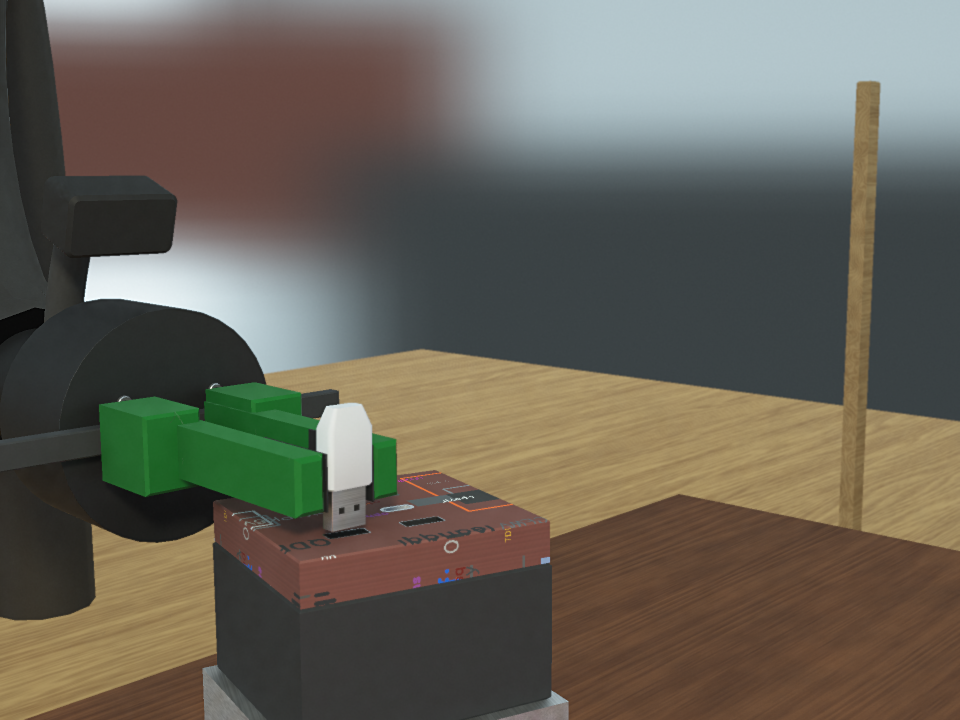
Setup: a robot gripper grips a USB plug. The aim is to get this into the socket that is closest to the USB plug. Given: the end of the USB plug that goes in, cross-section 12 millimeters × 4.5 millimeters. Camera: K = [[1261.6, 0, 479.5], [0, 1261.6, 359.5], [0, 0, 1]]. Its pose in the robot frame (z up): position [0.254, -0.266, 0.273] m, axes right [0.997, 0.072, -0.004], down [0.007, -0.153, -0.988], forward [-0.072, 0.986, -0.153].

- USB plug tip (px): x=344, y=527
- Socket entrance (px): x=346, y=533
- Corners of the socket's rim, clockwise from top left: x=322, y=534, x=362, y=528, x=370, y=532, x=329, y=539
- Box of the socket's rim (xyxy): [322, 528, 370, 539]
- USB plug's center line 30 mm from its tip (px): x=344, y=423
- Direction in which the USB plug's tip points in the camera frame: [-0.01, 0.99, 0.14]
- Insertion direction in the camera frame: [0.00, 0.99, 0.15]
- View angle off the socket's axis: 73 deg
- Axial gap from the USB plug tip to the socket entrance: 3.5 mm
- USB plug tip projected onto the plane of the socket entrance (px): x=344, y=539
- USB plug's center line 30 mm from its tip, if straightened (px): x=342, y=423
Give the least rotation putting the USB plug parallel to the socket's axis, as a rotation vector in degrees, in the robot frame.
[1, -1, 0]
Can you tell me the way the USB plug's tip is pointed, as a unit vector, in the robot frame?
[-0.02, -0.01, -1.00]
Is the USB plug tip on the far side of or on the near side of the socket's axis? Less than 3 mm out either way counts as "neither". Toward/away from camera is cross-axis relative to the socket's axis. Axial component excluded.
Near side
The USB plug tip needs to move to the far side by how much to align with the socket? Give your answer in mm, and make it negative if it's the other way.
5.3
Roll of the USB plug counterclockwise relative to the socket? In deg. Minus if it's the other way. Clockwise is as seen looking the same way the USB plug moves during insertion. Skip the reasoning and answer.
14
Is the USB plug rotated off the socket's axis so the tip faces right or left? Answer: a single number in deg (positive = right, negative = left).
-1
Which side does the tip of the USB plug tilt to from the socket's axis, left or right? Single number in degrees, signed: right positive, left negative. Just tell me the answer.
-1
